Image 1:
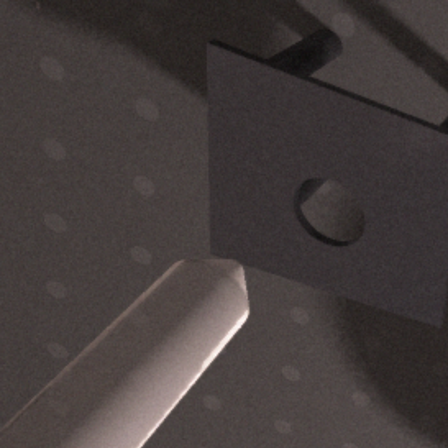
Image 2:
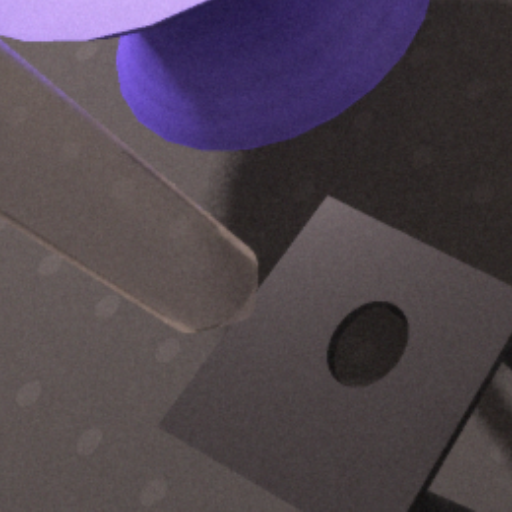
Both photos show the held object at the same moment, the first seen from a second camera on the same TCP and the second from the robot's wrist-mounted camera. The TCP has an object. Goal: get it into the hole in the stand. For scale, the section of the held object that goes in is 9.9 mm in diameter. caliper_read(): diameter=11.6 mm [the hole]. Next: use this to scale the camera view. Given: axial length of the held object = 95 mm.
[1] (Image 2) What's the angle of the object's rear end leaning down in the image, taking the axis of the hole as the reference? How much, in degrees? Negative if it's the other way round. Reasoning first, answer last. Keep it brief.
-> Tip at x=243, y=309
30 mm back along its center line: x=117, y=217
If it were straight, that would be at x=108, y=230
The difference has a component of 14.2 px up in the image
At about 11.45 px/mm, that's 14.2 / 11.45 = 1.2 mm
Its rear end leans asin(1.2 / 30) = 2° that way, so its tip points down in the image
Final answer: -2

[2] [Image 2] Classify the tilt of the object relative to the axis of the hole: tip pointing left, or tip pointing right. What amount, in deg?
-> Left, 1°

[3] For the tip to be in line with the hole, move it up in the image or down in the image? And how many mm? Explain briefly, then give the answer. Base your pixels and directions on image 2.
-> Tip at x=243, y=309, hole at x=368, y=343
Gap along the axis ≈ 37.6 mm
Pushed straight in, it lands at x=359, y=377
Its miss has a component of 35.2 px down in the image
Scale that way ≈ 7.9 px/mm
Offset = 35.2 / 7.9 = 4.5 mm
Final answer: Up, 4.5 mm

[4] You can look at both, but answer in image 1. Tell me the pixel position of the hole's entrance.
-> x=329, y=213

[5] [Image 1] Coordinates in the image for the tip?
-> x=233, y=267

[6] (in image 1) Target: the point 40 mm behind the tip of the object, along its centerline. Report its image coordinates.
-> x=93, y=418

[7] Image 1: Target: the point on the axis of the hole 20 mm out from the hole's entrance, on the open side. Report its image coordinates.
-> x=289, y=254

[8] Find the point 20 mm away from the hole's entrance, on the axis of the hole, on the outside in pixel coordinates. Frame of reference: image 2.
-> x=314, y=307

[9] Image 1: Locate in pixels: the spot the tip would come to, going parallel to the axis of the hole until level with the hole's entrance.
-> x=319, y=186
